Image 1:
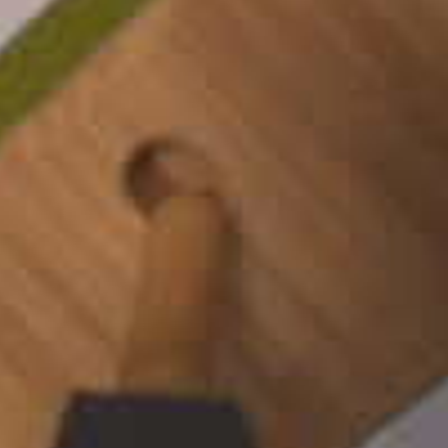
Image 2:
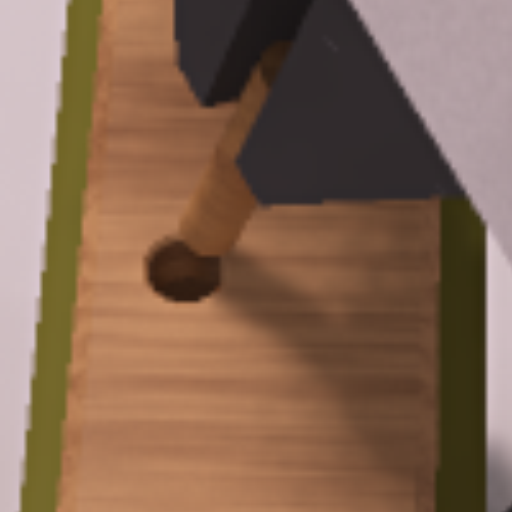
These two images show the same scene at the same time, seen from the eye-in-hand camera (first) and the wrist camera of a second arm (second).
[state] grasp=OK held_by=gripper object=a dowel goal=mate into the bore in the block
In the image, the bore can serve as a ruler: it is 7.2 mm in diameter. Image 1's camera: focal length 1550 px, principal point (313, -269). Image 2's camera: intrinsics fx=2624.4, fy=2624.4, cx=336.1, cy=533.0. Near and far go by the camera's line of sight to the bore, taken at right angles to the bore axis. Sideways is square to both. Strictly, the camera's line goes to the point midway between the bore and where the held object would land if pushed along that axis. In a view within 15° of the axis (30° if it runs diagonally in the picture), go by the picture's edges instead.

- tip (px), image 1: (189, 226)
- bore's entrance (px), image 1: (169, 188)
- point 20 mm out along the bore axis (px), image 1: (78, 338)
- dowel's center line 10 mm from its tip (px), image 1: (171, 337)
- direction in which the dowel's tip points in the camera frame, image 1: [0.04, -0.43, 0.90]
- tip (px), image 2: (208, 229)
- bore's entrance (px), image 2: (185, 268)
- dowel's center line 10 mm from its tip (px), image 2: (235, 178)
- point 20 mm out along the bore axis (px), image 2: (174, 143)
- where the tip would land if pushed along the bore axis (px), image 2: (210, 254)
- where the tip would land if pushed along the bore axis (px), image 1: (205, 198)
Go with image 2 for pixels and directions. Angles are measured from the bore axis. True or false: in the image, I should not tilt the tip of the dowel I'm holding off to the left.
True
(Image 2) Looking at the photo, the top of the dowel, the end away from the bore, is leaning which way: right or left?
right
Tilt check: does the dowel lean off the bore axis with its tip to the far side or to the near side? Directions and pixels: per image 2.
far side
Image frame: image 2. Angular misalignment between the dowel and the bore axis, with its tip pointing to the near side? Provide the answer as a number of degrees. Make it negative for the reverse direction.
-7
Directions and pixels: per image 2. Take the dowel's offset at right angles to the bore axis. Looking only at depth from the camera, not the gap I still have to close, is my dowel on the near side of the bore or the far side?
It's on the far side.
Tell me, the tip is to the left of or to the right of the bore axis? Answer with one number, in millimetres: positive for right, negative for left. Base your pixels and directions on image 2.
2.4
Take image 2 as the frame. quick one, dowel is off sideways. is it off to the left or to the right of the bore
to the right
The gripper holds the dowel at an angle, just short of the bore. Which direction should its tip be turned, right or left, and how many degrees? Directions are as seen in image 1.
Right, 14 degrees
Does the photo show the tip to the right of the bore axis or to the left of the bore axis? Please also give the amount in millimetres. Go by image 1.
right, 2.6 mm
